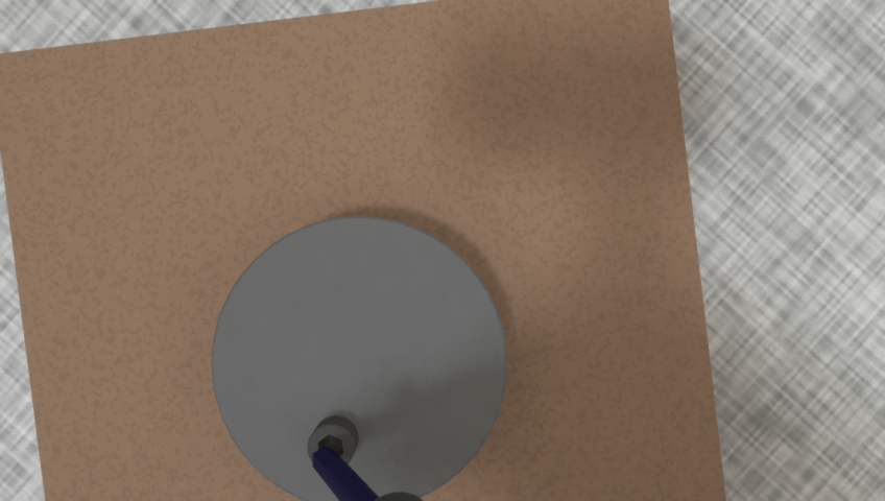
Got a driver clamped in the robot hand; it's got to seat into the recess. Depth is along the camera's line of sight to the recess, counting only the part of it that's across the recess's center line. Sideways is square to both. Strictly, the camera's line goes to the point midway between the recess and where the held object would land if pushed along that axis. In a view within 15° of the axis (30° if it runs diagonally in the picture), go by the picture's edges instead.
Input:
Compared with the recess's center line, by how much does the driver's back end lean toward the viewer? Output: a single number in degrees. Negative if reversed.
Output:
13
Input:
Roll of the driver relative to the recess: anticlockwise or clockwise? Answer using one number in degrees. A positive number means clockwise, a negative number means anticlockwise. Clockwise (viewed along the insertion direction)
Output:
7
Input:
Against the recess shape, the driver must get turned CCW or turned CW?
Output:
CCW
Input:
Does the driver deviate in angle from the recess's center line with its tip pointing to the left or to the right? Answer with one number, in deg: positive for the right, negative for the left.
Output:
-21
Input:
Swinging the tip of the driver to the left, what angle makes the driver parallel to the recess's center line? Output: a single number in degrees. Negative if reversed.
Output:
-21
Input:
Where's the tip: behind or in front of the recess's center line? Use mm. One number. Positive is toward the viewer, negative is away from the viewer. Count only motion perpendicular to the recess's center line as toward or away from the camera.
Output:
-1.4
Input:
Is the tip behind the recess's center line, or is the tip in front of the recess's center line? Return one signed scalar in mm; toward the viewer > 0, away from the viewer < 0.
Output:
-1.4
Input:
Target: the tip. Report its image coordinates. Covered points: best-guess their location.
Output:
(323, 458)
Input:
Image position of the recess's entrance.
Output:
(330, 448)
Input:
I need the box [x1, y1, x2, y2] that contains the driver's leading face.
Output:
[312, 446, 334, 470]
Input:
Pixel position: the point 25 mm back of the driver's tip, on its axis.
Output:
(356, 496)
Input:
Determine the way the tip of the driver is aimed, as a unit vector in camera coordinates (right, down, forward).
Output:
[-0.42, -0.01, 0.91]
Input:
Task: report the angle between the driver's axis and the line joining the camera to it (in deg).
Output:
23 degrees
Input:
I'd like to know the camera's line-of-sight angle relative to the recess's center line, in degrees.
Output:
20 degrees
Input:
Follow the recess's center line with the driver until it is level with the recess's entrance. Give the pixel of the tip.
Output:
(326, 452)
